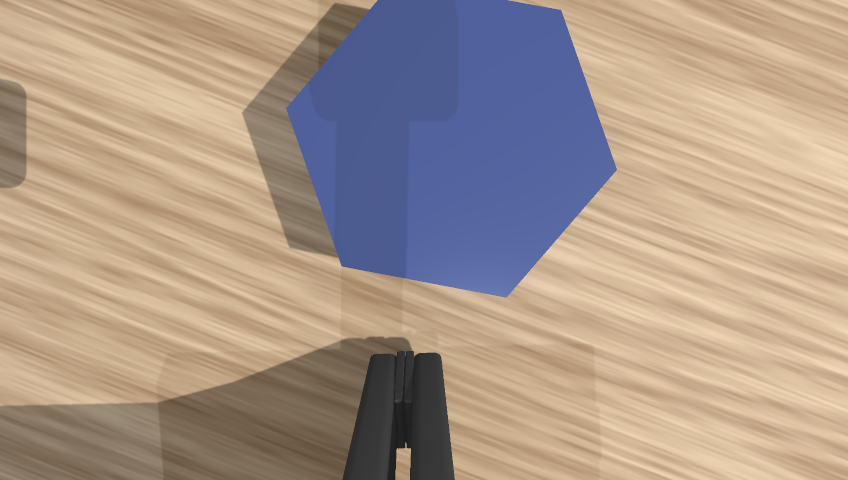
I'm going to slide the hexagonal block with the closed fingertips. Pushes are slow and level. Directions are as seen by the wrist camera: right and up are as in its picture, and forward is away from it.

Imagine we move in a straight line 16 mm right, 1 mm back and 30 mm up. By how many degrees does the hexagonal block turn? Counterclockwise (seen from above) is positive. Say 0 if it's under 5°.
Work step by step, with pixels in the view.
The push goes from (406, 373) to (478, 244).
In the view, it goes mostly up.
The center of mass is at (449, 147).
The push's line passes right of the center of mass.
Pushing up, right of the center of mass, turns it counterclockwise.
Answer: 16

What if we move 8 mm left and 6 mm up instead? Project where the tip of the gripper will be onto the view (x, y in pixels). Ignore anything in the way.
(370, 347)

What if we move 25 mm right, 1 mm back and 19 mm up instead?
(517, 292)
